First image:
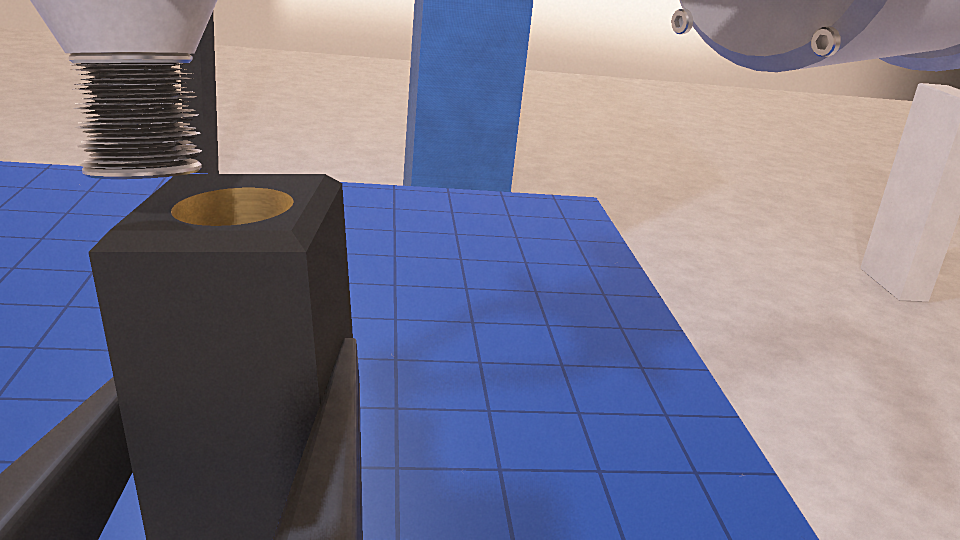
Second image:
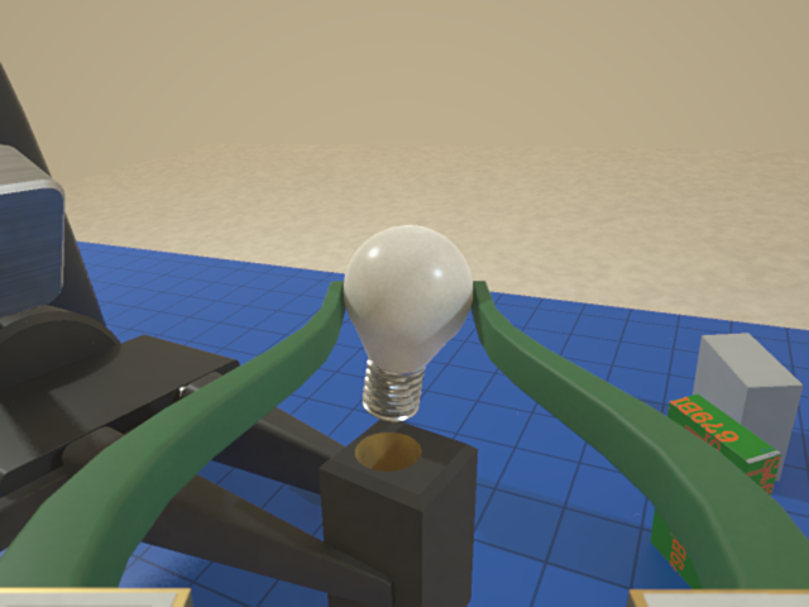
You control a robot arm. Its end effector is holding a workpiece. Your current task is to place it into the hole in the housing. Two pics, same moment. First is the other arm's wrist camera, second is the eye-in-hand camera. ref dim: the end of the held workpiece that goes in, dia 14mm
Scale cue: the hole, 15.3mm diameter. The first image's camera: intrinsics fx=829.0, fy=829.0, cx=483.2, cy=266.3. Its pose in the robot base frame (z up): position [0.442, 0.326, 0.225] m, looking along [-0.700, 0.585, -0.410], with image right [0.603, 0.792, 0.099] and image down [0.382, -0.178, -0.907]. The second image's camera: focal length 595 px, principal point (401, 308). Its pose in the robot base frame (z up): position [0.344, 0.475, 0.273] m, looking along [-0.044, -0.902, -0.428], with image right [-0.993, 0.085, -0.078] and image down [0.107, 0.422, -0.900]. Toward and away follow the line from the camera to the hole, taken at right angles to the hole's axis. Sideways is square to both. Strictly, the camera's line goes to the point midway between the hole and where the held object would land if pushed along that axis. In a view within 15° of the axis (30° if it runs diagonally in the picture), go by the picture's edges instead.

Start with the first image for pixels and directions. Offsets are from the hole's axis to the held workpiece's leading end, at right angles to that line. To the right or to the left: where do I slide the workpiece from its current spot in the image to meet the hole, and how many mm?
To the right, 10 mm
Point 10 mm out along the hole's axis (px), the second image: (387, 413)
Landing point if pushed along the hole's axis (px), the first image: (151, 219)
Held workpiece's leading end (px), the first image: (143, 172)
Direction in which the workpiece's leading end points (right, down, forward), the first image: [0.01, 0.97, 0.23]
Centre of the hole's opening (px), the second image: (388, 451)
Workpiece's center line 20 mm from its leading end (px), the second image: (401, 333)
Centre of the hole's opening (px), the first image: (233, 205)
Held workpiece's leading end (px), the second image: (389, 405)

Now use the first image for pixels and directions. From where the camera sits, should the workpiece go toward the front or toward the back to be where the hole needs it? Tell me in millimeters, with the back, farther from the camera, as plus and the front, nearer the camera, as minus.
+2 mm

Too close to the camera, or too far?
Too close.
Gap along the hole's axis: 6 mm
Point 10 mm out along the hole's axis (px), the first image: (223, 129)
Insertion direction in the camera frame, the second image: [0.01, 0.93, 0.36]
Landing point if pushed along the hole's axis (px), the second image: (390, 426)

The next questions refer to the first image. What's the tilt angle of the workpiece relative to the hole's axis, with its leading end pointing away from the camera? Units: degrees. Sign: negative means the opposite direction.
-9

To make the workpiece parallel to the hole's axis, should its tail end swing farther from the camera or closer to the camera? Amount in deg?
9° closer
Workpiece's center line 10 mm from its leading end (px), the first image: (135, 88)
